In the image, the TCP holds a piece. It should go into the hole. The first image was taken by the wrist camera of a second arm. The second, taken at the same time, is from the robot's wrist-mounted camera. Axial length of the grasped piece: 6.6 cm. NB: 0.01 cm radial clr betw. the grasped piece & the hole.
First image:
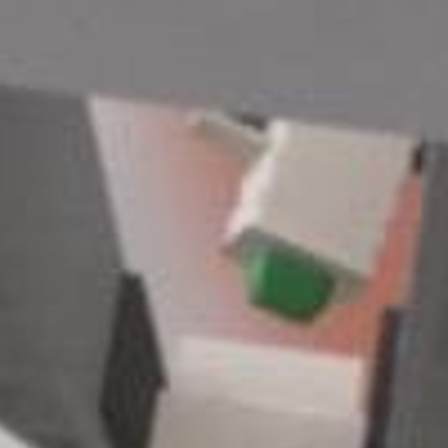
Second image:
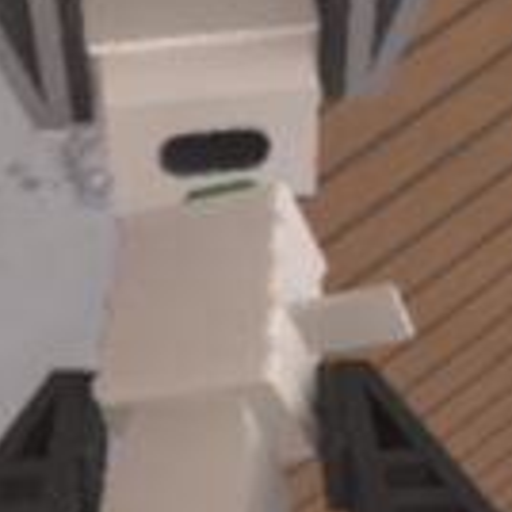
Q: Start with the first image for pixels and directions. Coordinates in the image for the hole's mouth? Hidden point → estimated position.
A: (274, 371)
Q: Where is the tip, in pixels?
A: (280, 312)
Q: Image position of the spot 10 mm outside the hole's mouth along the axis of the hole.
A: (285, 300)
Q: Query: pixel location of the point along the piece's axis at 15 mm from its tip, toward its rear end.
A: (315, 209)
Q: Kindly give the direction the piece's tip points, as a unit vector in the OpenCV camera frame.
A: [-0.31, 0.94, -0.15]
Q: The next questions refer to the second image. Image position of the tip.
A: (225, 198)
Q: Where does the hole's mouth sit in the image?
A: (214, 152)
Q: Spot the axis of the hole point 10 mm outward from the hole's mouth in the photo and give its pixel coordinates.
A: (224, 221)
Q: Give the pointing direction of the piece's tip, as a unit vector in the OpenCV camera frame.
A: [0.11, -0.69, 0.72]
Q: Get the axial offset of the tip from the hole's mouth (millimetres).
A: 7.8
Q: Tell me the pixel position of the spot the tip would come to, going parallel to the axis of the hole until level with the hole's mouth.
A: (217, 145)
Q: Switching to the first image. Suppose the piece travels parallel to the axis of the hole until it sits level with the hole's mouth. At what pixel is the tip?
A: (271, 368)
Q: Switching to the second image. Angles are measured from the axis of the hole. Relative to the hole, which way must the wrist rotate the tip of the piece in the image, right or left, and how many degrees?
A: Left, 10 degrees
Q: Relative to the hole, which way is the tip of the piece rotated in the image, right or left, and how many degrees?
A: Right, 10 degrees
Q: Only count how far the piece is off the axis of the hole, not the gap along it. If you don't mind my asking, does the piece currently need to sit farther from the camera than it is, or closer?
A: farther
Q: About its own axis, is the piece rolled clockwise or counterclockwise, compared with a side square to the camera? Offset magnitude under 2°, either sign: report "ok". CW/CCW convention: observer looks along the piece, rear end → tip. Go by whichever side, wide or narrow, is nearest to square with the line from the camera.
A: Counterclockwise
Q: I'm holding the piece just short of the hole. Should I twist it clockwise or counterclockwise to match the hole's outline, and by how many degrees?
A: Clockwise, 19 degrees.
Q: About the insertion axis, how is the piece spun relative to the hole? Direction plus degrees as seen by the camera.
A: CCW 19°
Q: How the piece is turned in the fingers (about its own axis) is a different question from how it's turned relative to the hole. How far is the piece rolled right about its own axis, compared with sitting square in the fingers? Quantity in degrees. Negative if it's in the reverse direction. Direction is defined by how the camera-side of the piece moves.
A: -20
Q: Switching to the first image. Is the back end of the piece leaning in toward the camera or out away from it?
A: toward
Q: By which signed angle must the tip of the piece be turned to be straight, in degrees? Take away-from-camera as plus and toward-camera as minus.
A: -2°
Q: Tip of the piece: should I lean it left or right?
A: Right.
